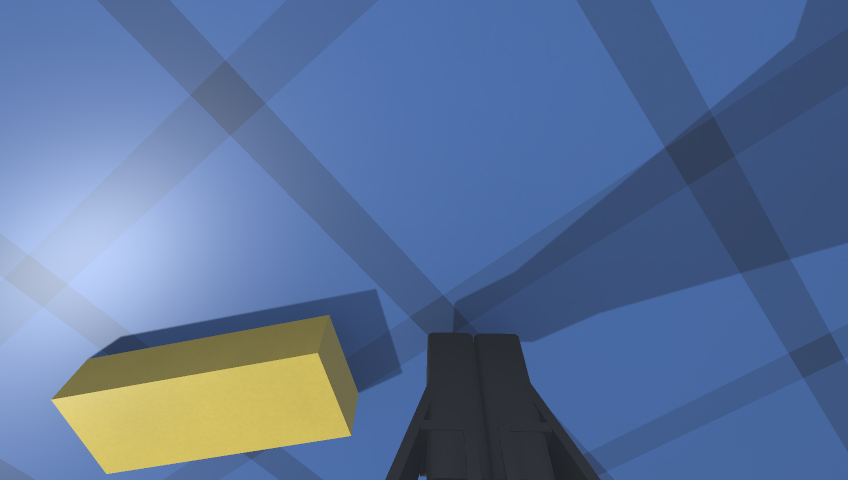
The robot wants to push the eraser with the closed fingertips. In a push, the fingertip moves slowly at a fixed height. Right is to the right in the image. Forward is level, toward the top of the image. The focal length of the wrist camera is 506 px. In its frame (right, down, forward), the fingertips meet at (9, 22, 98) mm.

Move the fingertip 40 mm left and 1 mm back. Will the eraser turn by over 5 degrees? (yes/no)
yes
